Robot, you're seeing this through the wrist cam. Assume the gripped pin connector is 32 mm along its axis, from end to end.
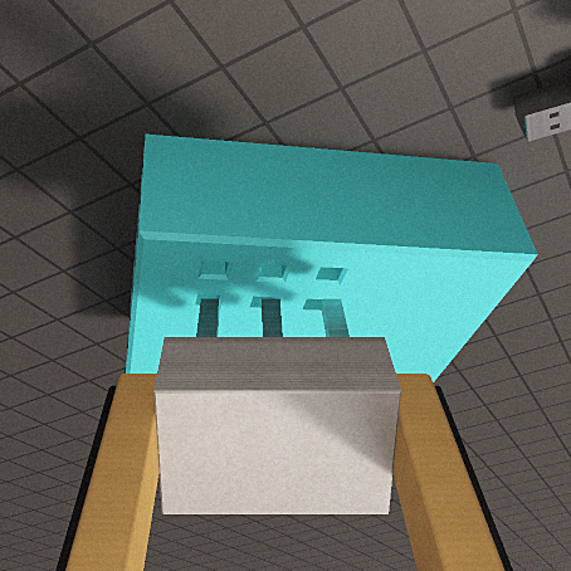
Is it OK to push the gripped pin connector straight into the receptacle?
No. Swing the gripped pin connector's rear end 25° further from the camera, pivoting on its leading end. Twist it 9° clockwise, as seen from its rear end. Then guide it straight in.
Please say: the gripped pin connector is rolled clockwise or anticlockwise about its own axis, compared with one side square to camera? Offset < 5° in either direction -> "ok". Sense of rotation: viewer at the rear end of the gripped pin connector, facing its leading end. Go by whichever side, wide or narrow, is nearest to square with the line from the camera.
ok
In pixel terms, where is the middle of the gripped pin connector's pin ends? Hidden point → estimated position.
x=270, y=331
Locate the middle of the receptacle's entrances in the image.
x=267, y=289
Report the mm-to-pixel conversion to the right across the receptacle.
4.7
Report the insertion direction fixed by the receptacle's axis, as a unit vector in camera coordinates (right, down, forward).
[-0.06, -0.72, 0.69]
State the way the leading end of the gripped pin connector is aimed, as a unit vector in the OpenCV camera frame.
[0.00, -0.36, 0.93]
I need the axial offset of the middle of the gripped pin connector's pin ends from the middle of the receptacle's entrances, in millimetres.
9.9
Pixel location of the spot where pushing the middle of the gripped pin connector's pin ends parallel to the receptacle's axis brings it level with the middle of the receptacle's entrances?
x=266, y=289
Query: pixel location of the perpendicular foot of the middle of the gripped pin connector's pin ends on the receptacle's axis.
x=271, y=331
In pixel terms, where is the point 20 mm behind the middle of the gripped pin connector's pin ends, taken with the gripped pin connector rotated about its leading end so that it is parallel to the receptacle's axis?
x=279, y=431
